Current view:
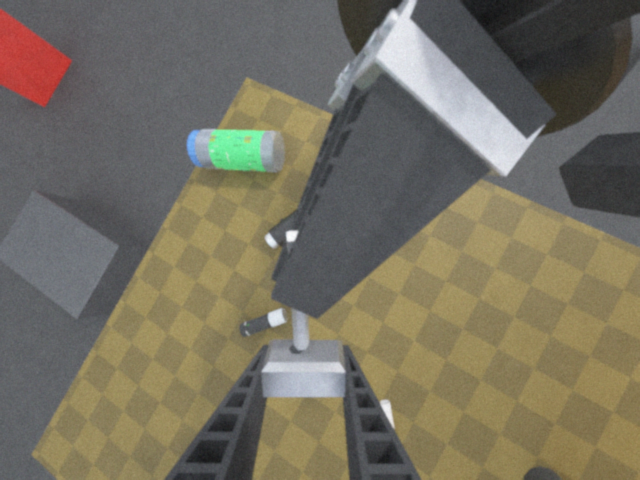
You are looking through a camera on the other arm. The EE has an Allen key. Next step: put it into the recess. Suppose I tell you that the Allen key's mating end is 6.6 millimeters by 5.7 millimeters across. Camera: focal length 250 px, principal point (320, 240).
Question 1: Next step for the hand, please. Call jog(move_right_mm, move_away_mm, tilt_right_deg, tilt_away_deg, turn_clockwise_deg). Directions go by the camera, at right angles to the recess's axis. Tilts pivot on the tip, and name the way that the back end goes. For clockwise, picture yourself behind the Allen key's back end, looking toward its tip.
jog(-2.2, 0.2, 1, 13, 10)

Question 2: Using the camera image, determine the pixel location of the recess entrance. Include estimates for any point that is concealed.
(296, 348)

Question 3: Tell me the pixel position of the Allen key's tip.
(301, 344)

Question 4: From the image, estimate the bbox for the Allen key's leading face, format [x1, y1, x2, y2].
[294, 338, 308, 350]

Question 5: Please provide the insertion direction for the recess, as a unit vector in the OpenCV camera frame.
[-0.01, 0.95, 0.31]

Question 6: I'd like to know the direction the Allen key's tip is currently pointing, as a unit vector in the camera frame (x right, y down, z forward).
[-0.01, 0.85, 0.52]

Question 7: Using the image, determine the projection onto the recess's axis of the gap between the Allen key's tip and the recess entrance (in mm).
2.2 mm

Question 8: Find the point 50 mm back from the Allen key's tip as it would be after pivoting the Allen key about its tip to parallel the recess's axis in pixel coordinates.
(299, 236)

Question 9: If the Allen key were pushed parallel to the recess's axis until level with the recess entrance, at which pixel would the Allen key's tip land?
(301, 348)
